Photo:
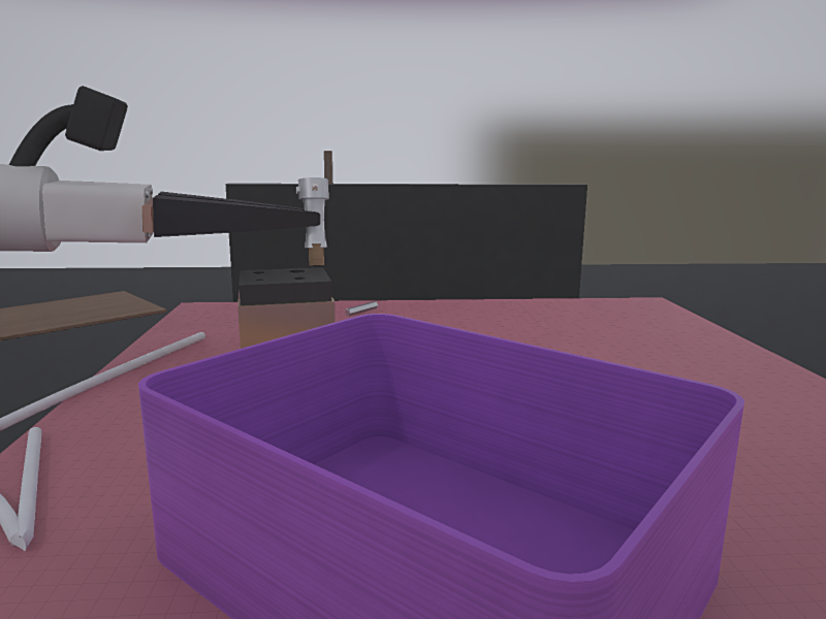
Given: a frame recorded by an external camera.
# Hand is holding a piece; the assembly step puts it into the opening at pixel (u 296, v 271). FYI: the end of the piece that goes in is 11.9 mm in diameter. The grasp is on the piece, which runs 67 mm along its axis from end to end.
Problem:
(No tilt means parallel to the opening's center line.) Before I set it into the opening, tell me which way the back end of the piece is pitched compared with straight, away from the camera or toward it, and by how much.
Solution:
Away from the camera by 11°
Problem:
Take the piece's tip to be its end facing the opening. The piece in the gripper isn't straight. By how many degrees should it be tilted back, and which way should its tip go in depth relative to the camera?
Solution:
11°, tip away from the camera
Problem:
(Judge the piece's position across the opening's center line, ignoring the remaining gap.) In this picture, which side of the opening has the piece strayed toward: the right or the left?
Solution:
It has strayed toward the right.
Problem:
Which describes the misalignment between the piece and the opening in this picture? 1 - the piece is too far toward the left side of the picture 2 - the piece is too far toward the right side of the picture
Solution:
2
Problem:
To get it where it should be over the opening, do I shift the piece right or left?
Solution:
left
